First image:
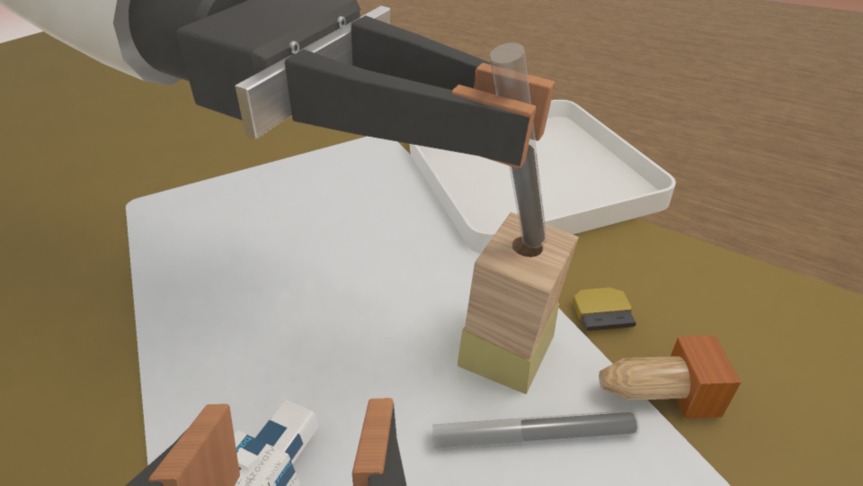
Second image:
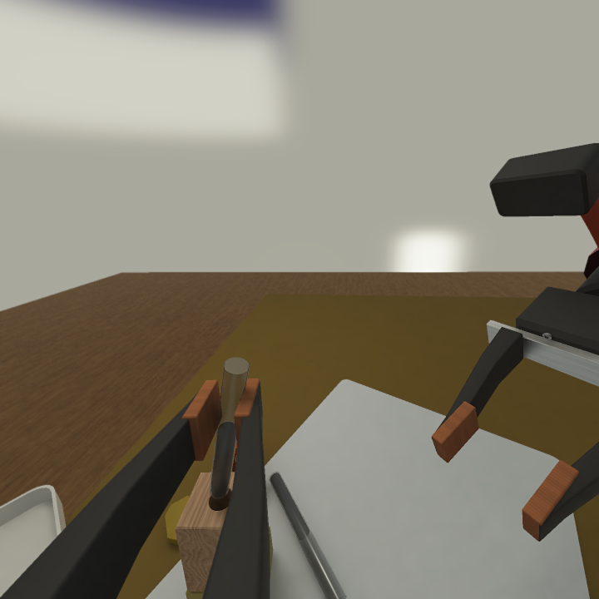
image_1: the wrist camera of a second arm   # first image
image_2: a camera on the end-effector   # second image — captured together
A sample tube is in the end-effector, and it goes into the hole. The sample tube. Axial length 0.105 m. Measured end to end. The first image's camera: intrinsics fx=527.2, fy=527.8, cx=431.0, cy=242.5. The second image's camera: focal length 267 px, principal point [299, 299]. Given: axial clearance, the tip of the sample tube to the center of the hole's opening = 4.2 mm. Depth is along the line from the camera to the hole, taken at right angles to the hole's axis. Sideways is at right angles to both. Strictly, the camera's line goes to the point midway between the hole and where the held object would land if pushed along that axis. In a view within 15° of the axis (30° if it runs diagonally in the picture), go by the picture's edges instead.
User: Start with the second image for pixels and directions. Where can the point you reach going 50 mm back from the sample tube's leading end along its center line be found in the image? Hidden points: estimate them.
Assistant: [226, 439]

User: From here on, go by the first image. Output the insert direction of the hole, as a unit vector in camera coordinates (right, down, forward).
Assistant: [-0.05, 0.74, 0.67]

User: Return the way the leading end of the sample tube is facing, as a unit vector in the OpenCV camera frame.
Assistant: [0.24, 0.62, 0.75]

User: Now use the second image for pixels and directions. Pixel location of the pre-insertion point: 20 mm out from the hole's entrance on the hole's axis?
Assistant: [217, 473]

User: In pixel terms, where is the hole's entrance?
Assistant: [221, 498]

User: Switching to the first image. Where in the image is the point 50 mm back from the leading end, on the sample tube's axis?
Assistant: [523, 167]

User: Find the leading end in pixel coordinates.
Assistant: [534, 239]

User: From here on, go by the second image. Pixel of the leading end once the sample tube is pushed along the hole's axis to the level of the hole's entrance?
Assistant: [219, 495]

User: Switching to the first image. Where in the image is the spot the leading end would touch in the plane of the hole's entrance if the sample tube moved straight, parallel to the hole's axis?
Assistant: [533, 245]

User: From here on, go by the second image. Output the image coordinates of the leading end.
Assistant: [219, 489]

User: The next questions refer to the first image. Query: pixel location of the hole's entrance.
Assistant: [527, 246]

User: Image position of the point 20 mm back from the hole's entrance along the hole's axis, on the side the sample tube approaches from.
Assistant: [534, 215]

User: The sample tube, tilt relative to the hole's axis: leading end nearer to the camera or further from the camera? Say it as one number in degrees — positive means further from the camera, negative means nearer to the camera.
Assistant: 13

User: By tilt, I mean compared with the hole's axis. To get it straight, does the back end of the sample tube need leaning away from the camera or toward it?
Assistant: Away from the camera
